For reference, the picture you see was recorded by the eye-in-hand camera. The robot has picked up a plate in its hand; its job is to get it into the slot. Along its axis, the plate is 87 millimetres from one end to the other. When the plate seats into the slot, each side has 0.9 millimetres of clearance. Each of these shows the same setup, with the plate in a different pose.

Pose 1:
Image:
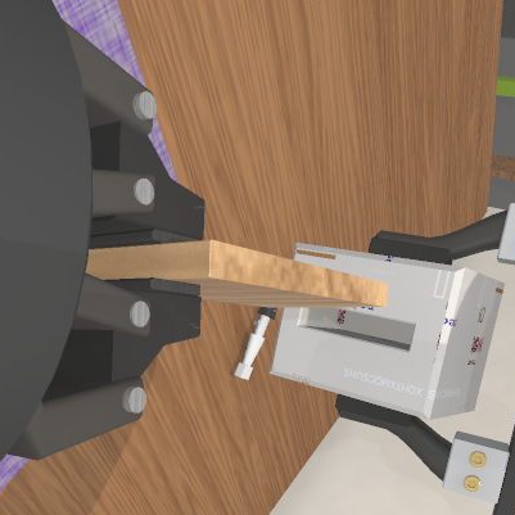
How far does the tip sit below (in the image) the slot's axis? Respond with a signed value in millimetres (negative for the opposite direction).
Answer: -8
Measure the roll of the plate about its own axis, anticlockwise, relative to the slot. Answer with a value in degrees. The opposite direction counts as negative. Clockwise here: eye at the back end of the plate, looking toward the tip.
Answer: 11
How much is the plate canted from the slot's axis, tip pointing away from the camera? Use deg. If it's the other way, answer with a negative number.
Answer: 1
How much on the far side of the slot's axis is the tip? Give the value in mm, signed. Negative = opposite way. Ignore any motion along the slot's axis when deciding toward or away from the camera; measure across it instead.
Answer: 0
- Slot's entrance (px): (353, 324)
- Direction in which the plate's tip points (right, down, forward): [0.58, 0.01, 0.82]

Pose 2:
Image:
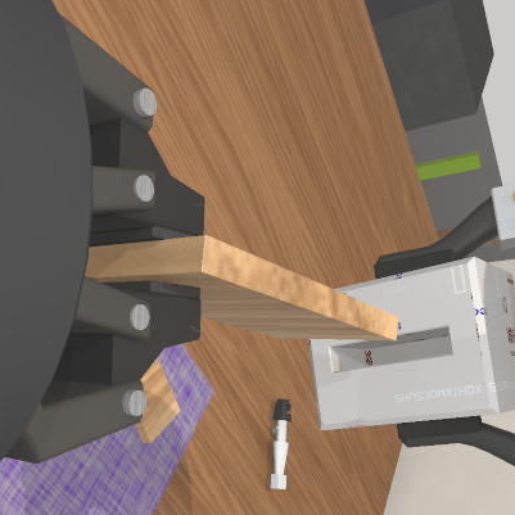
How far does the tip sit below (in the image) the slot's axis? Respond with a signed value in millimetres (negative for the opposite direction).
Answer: -6
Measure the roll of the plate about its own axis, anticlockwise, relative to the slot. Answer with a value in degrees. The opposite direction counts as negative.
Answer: -11
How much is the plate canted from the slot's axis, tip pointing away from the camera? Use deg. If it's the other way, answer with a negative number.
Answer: -2
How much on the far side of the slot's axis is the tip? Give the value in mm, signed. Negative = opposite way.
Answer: 6
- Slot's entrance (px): (387, 350)
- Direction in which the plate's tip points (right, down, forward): [0.61, 0.13, 0.78]

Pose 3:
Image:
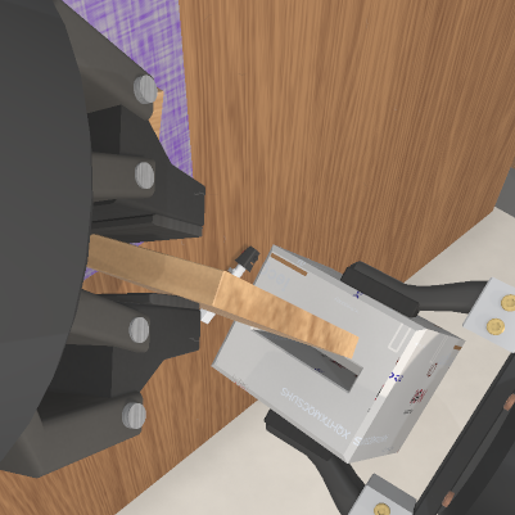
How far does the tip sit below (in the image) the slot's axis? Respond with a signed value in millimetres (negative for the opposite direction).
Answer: -5
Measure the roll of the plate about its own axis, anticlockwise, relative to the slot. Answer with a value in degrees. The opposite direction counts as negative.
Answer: 13
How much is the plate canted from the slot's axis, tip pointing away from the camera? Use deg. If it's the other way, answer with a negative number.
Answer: 4
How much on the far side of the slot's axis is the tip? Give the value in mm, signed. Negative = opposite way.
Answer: -2
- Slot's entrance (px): (303, 347)
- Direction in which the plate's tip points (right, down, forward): [0.47, 0.12, 0.88]

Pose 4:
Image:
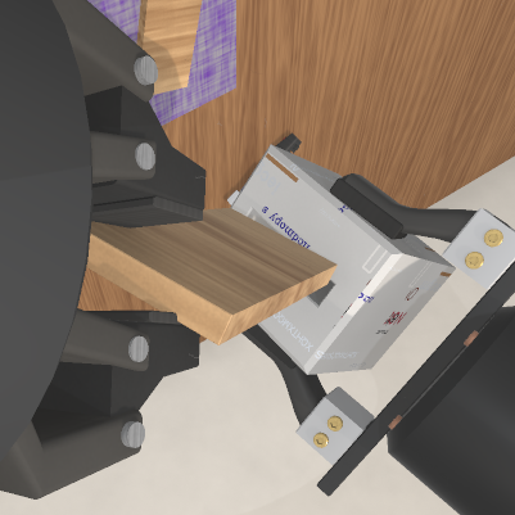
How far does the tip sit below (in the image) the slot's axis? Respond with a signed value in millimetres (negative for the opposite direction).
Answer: -3
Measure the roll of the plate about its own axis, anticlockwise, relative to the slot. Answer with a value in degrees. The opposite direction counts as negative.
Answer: 9
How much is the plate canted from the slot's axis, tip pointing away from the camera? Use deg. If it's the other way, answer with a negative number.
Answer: 16
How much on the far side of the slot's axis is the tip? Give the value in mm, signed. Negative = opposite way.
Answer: -2
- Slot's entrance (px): (283, 255)
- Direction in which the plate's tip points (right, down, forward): [0.39, -0.23, 0.89]

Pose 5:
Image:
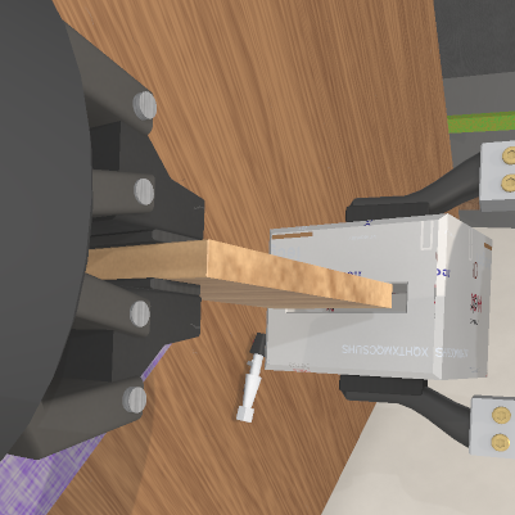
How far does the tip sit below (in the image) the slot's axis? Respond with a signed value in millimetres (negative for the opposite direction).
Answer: 0
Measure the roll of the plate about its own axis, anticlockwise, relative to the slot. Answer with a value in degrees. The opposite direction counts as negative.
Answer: 0
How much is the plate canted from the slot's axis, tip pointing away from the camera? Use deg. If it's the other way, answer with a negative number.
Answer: 0
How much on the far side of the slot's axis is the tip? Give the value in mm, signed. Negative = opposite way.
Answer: -1
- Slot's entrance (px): (342, 298)
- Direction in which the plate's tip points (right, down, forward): [0.59, 0.01, 0.81]

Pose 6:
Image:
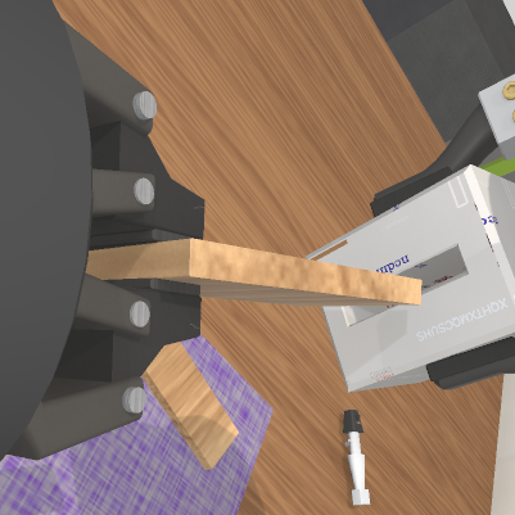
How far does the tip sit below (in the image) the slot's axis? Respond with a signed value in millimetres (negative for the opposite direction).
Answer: 3
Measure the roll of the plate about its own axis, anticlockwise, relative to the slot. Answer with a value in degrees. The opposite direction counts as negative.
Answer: -21
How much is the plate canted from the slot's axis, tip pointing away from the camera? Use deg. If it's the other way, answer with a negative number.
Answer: -1
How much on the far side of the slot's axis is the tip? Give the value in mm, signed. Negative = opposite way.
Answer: 6
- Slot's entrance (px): (399, 287)
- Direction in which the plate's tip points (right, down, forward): [0.69, 0.01, 0.72]
